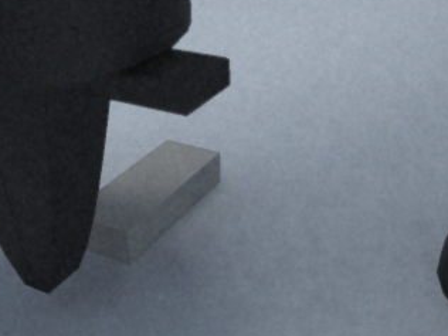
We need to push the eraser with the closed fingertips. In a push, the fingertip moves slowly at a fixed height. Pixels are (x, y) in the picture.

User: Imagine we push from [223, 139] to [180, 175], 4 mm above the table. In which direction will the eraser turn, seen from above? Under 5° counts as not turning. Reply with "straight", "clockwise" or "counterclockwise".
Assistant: straight
